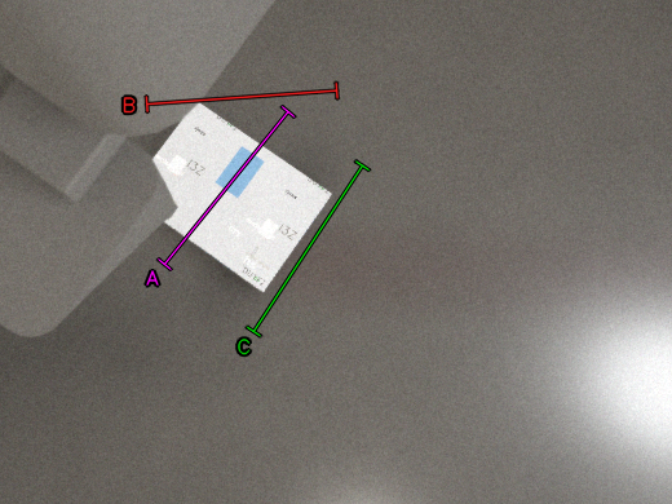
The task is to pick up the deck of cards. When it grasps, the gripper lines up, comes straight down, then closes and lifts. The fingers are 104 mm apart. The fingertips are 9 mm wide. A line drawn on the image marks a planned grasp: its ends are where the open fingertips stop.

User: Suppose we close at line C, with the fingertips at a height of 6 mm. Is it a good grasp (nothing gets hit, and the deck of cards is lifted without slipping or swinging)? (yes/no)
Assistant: no
